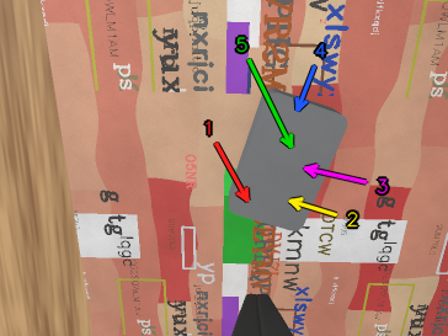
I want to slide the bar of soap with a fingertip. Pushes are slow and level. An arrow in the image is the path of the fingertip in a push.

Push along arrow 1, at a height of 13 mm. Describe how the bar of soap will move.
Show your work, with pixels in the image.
The push goes from [216, 144] to [247, 199].
In the image, it goes mostly down.
The center of mass is at [283, 161].
The push's line passes left of the center of mass.
Pushing down, left of the center of mass, turns it counterclockwise.
Answer: It slides, and turns counterclockwise by about 20° (seen from above).
